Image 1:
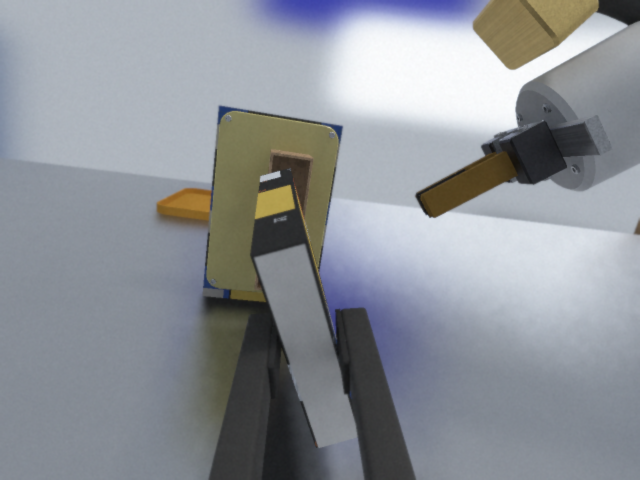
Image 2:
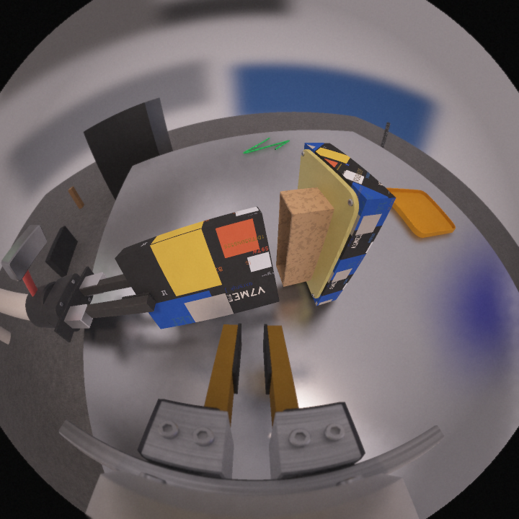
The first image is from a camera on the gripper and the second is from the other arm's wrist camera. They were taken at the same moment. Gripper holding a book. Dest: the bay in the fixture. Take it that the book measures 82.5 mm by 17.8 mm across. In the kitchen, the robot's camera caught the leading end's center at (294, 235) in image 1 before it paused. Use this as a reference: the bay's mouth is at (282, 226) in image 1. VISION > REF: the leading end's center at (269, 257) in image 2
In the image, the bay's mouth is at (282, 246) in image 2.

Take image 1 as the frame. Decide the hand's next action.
Tilt the book's tail end 5 degrees toward the top of the picture, pivoting on its leading end. Turn it 23 degrees clockwise, as seen from its tail end. Move the book 6.5 mm to the left and 3.2 mm toward the top of the picture. Then guide it straight in.

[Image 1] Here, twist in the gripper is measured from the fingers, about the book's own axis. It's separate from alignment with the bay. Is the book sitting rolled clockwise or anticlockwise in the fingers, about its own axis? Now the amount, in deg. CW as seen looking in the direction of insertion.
11 degrees anticlockwise
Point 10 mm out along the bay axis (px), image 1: (283, 230)
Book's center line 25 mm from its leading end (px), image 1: (296, 251)
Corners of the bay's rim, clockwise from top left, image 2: (280, 194), (291, 215), (282, 284), (276, 265)
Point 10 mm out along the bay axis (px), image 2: (270, 249)
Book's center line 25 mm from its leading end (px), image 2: (239, 265)
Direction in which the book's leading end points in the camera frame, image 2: [0.96, -0.26, 0.05]
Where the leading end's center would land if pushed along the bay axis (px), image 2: (284, 254)
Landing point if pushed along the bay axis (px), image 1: (293, 230)

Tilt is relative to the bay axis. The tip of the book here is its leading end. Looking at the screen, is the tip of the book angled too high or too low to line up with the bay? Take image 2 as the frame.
Too high

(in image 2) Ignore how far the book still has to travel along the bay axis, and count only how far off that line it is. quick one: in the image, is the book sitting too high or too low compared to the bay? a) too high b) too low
b
